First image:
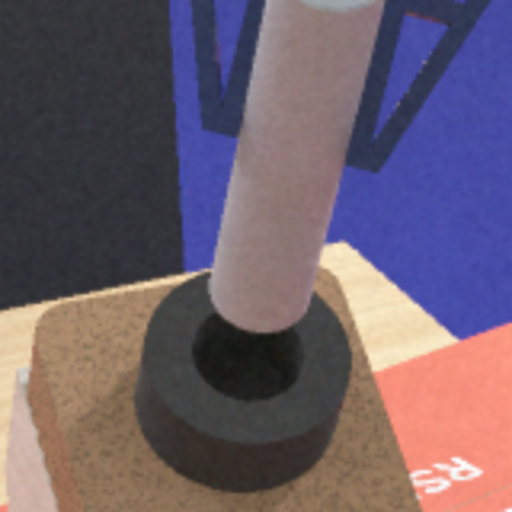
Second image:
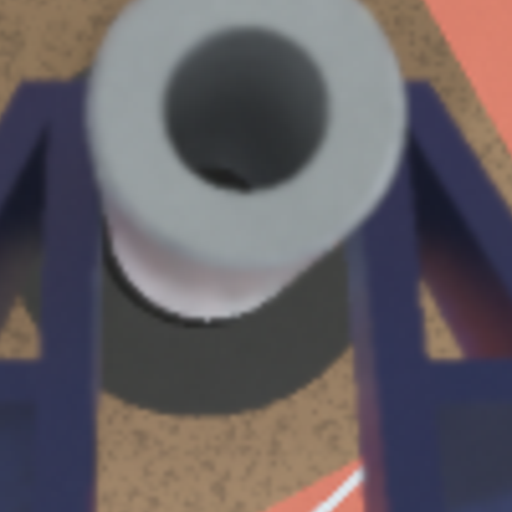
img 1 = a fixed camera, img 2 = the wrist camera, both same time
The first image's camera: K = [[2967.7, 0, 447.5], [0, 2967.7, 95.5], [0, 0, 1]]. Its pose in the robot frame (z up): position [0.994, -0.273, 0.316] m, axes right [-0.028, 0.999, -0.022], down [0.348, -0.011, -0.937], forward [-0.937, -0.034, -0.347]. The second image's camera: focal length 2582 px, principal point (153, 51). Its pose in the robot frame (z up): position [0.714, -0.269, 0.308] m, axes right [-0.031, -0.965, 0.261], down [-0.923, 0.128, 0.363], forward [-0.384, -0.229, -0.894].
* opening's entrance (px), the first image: (248, 353)
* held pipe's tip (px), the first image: (260, 289)
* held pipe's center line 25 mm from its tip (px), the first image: (285, 177)
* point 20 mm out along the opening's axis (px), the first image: (267, 269)
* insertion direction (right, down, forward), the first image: [-0.18, 0.61, 0.77]
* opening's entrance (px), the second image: (199, 222)
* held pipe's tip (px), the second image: (209, 218)
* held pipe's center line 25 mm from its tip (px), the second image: (219, 188)
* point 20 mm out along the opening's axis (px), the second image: (205, 201)
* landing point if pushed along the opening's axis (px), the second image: (204, 232)
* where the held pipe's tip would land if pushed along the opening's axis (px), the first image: (246, 348)

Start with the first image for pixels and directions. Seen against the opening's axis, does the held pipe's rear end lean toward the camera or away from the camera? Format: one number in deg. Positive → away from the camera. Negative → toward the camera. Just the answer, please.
0.0

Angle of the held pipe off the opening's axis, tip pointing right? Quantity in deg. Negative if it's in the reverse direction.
0.1

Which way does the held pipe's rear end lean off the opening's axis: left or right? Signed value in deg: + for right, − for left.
-0.1

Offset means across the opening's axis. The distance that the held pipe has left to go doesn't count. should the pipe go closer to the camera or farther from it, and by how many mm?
closer to the camera, 0.7 mm
